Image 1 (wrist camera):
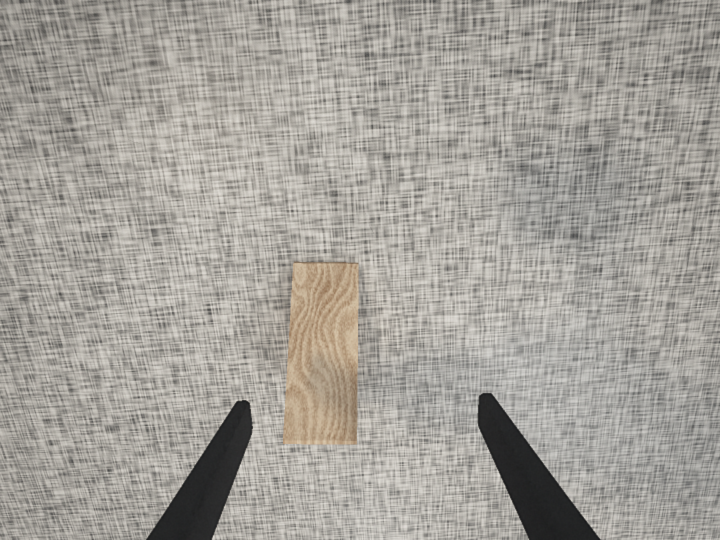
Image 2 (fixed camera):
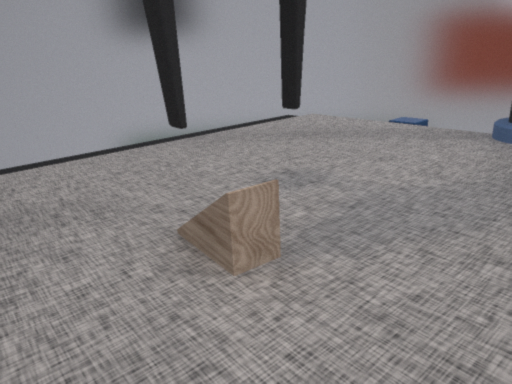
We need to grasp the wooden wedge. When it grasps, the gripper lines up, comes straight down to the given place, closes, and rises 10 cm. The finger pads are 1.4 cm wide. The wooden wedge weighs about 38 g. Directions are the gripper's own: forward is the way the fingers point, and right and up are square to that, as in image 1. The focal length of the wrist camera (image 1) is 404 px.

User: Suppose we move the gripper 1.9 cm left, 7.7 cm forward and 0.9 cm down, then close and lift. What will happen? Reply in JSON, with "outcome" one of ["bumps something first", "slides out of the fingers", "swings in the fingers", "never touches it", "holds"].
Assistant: {"outcome": "holds"}

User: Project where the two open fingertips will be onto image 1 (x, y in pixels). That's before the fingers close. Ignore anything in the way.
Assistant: (254, 342) and (401, 338)

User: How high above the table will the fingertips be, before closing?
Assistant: 0.2 cm

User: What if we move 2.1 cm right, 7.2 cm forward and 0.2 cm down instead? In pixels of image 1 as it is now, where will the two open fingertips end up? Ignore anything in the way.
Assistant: (326, 333) and (478, 328)

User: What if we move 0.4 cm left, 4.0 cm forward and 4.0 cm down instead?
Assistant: (273, 437) and (442, 433)

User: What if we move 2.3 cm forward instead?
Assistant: (265, 381) and (461, 375)

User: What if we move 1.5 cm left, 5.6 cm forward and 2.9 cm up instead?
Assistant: (242, 289) and (413, 284)

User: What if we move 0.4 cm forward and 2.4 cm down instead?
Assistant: (260, 463) and (471, 457)

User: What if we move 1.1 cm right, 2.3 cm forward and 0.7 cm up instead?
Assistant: (291, 365) and (490, 359)
